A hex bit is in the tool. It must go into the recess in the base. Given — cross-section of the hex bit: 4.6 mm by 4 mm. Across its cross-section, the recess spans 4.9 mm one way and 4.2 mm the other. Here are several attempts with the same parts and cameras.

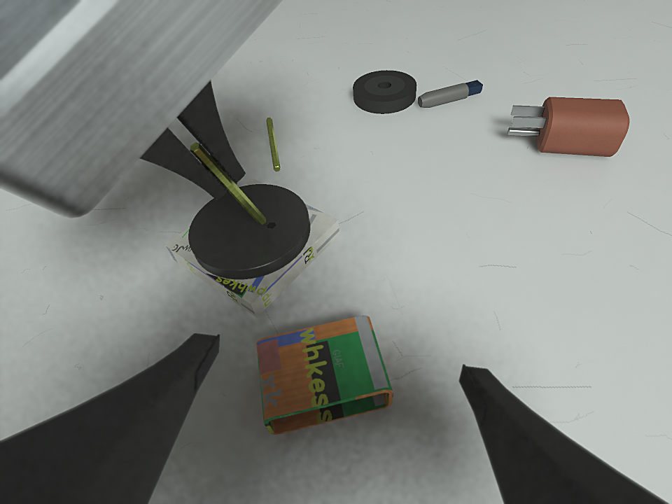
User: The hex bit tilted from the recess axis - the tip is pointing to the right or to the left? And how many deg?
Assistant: Right, 14.8°
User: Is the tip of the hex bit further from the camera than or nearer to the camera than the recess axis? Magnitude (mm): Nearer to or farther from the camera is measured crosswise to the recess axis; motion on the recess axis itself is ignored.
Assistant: Nearer, 1.0 mm
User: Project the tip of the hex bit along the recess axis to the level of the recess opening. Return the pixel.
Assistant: [264, 228]
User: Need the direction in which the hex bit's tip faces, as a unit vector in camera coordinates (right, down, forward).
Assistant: [0.25, 0.38, 0.89]

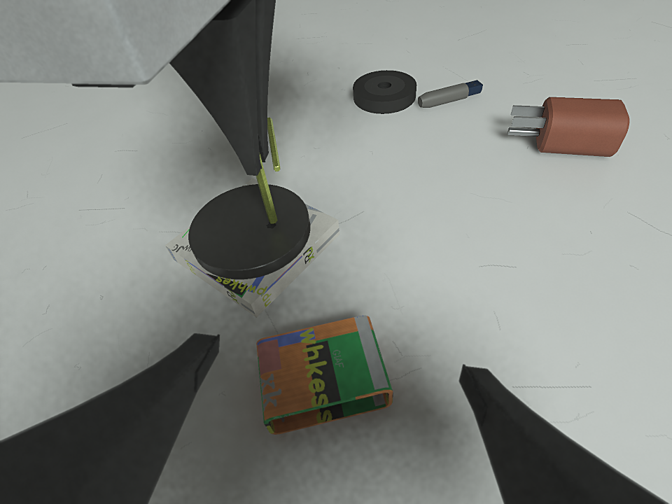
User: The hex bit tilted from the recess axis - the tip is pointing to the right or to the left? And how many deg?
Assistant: Right, 0.2°
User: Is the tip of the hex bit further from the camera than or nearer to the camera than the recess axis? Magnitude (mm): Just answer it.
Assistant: Further, 0.6 mm
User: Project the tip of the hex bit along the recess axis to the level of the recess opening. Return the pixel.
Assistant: [273, 223]
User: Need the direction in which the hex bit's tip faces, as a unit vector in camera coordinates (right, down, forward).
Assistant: [0.09, 0.66, 0.75]

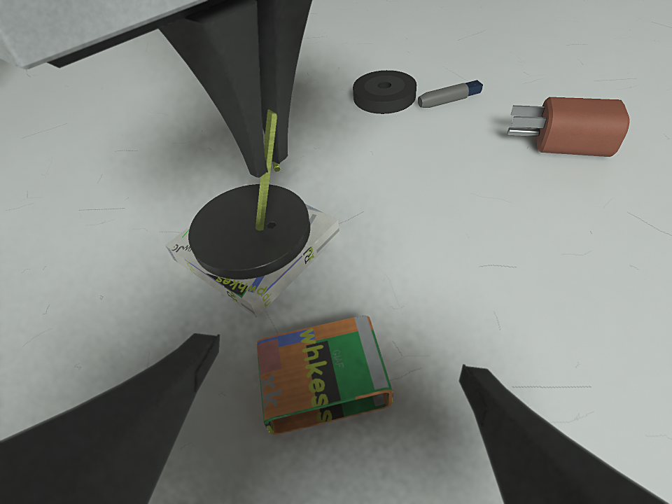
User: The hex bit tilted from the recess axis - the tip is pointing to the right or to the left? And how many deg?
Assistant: Left, 17.7°
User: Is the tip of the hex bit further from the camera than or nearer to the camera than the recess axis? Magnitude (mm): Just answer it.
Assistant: Nearer, 3.8 mm
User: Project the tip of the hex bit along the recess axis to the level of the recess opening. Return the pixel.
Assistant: [261, 233]
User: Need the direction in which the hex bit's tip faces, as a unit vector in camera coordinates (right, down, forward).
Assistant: [-0.21, 0.72, 0.66]

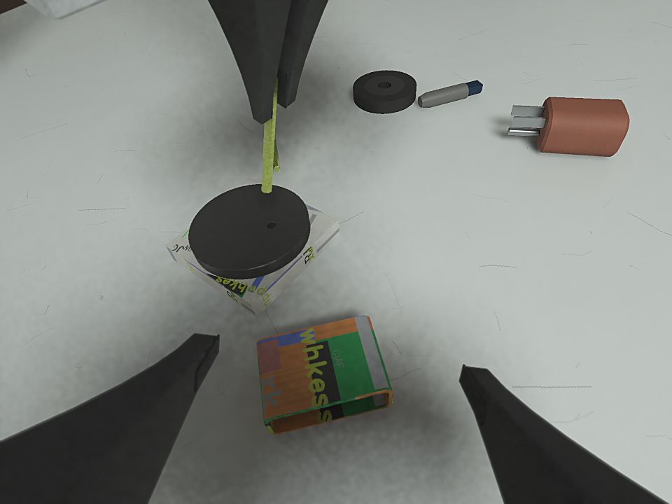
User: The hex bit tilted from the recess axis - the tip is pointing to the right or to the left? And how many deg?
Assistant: Left, 16.3°
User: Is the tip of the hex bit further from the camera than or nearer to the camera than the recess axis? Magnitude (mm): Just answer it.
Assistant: Nearer, 6.9 mm
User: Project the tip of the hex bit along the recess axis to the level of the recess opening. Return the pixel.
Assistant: [277, 232]
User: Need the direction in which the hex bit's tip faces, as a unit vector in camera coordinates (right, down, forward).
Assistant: [-0.14, 0.83, 0.54]

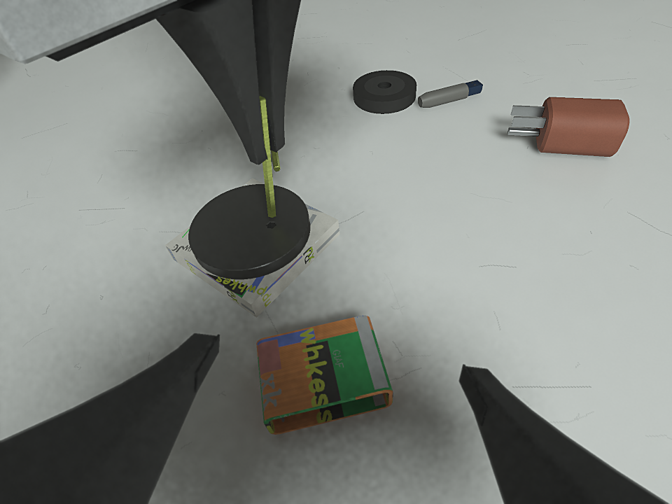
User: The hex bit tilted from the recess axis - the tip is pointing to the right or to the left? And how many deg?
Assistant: Left, 7.4°
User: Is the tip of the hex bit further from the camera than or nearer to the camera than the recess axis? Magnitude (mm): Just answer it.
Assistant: Further, 2.4 mm
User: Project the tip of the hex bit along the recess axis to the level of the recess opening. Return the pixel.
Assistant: [273, 220]
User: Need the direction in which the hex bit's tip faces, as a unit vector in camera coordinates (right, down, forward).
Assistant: [-0.03, 0.71, 0.71]

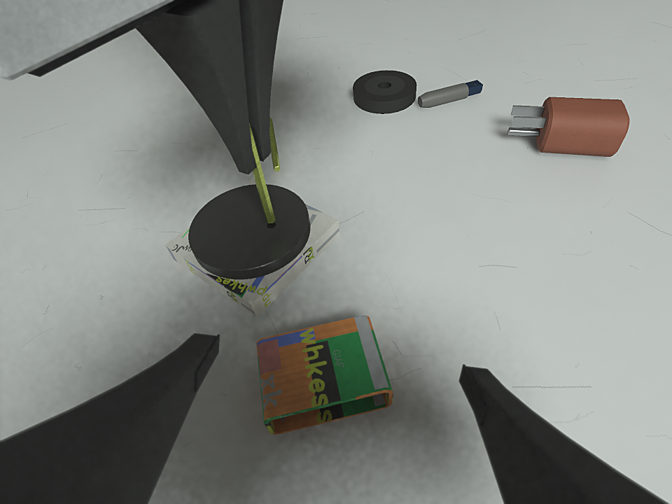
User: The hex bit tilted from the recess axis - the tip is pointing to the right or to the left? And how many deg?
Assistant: 0.0°
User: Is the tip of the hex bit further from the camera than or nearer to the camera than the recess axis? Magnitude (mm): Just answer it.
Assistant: Nearer, 3.4 mm
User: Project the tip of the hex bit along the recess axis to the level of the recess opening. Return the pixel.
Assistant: [273, 229]
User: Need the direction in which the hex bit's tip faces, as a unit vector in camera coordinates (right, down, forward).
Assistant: [0.08, 0.66, 0.75]

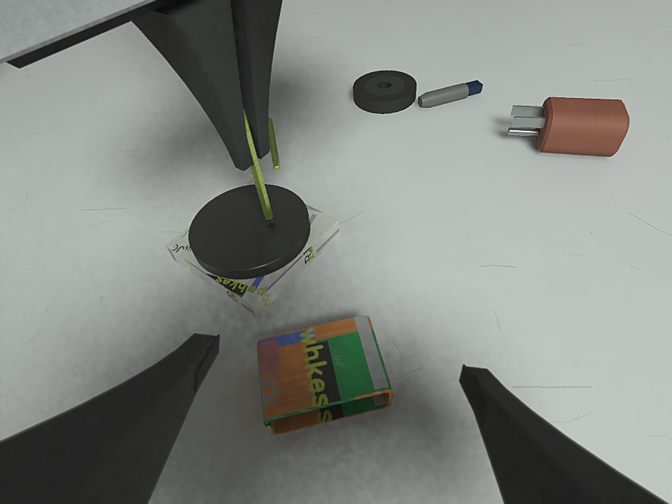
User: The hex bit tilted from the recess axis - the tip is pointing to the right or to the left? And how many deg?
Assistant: 0.0°
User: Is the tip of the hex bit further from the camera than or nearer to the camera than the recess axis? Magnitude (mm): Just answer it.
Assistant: 0.0 mm
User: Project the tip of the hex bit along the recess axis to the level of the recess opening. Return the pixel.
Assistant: [271, 224]
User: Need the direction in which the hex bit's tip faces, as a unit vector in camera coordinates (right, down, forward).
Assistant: [0.08, 0.66, 0.75]

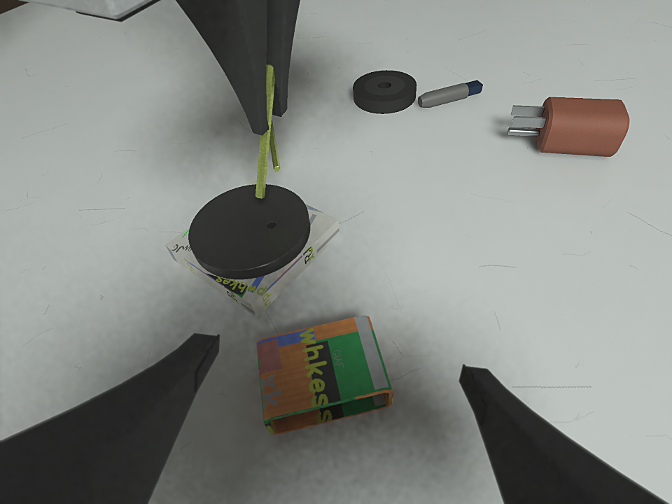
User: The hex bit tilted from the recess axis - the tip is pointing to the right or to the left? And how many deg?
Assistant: Left, 19.2°
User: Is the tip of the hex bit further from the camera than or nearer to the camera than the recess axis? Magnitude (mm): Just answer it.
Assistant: Further, 8.5 mm
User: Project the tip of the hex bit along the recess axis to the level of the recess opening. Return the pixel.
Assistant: [265, 215]
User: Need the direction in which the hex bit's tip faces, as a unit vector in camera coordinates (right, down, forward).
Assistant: [-0.16, 0.87, 0.47]
